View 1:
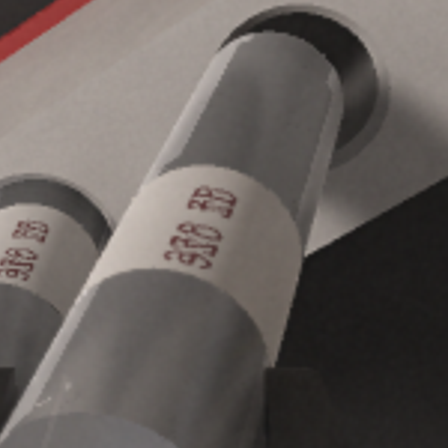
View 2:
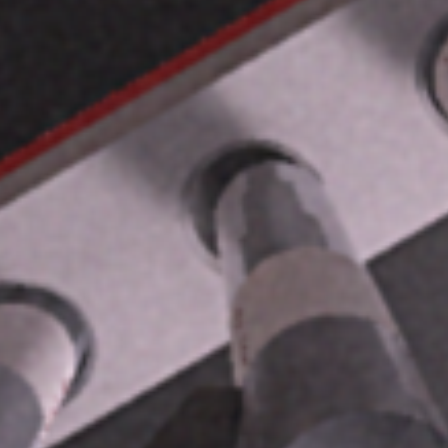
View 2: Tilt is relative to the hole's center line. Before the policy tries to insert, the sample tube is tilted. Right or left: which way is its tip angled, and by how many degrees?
Left, 6 degrees
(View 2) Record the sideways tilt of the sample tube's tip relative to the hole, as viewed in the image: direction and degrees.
Left, 6°
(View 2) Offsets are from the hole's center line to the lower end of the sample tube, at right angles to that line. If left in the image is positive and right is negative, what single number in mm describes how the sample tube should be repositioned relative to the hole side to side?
+4 mm
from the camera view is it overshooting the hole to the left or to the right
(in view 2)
to the right
